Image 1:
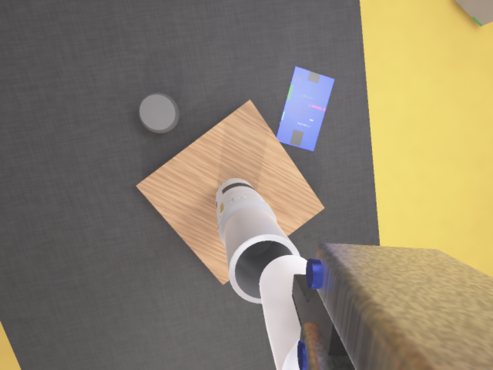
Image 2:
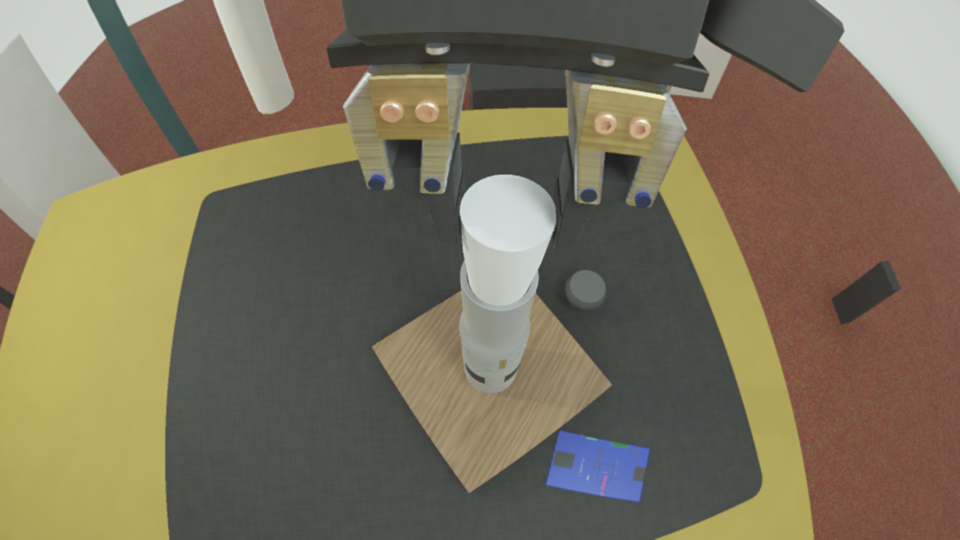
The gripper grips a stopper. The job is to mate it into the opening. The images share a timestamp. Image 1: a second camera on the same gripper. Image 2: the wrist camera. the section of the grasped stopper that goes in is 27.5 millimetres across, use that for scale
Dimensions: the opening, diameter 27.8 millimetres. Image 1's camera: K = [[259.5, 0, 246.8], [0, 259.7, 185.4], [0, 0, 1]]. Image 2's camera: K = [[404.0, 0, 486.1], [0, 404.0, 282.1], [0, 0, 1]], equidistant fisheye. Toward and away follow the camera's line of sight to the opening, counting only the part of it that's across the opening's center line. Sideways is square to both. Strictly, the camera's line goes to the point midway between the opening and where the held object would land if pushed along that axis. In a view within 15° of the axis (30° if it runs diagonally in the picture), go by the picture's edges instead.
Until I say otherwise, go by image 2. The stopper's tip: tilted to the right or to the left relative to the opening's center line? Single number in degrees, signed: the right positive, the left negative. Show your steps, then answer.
Tip at (499,278)
30 mm back along its center line: (505,234)
If it were straight, that would be at (503,234)
The difference has a component of 2.4 px to the right
At about 3.07 px/mm, that's 2.4 / 3.07 = 0.8 mm
Its back end leans asin(0.8 / 30) = 2° that way, so its tip points to the left
Answer: -2

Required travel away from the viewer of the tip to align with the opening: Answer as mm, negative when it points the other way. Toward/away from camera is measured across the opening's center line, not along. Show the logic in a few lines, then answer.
Image 2: tip at (499,278), opening at (499,274)
Image 1: tip at (287,282), opening at (266,270)
Let g be the gap along the axis, d the offset away from image 2's camera, and s the offset to the right in image 2
s ≈ -0.1 mm
In image 2 it looks -1.3 mm out along the axis: 0.48 g + 0.87 d = -1.3
In image 1 it looks 7.8 mm out along the axis: 0.51 g - 0.38 d - 0.77 s = 7.8
Solving: g = 9.9 mm, d = -7.0 mm
Answer: +7.0
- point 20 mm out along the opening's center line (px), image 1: (277,297)
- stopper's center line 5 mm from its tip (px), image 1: (291,289)
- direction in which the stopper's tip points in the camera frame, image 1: [-0.14, -0.15, 0.98]
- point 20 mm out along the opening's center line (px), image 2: (501,249)
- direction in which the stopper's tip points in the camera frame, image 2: [-0.04, 0.46, 0.89]
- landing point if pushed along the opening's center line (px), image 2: (498,289)
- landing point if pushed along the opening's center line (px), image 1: (281,270)
